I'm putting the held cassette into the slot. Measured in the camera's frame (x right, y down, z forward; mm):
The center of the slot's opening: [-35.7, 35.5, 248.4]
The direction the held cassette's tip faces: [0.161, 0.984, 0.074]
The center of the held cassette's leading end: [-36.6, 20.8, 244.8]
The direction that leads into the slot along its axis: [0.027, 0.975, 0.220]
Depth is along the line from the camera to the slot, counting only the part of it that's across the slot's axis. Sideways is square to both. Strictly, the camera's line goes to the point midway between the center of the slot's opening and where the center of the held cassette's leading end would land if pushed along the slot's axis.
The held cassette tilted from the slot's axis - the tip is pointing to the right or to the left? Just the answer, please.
right
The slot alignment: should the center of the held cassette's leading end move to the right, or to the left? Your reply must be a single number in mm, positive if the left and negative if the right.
-0.5
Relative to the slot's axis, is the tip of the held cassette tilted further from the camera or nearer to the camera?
nearer
